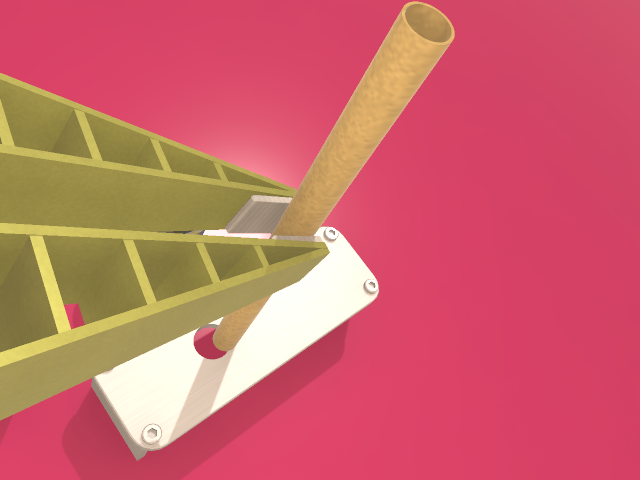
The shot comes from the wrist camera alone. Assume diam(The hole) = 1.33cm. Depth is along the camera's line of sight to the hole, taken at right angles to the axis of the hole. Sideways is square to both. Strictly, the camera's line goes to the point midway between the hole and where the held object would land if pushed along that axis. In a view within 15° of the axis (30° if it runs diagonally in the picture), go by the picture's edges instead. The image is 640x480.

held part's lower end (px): (225, 339)
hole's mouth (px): (212, 341)
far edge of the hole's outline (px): (221, 326)
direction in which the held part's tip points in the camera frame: [-0.34, 0.47, 0.81]
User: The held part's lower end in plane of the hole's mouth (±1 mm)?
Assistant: yes
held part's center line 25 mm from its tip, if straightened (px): (241, 314)
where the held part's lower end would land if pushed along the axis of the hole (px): (225, 339)
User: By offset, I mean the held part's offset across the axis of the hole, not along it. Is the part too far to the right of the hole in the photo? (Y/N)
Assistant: Y
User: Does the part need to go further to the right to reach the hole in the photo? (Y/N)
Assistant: N
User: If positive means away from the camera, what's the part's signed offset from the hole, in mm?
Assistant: +3.2 mm
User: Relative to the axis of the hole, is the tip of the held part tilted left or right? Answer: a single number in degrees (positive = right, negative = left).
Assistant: 0
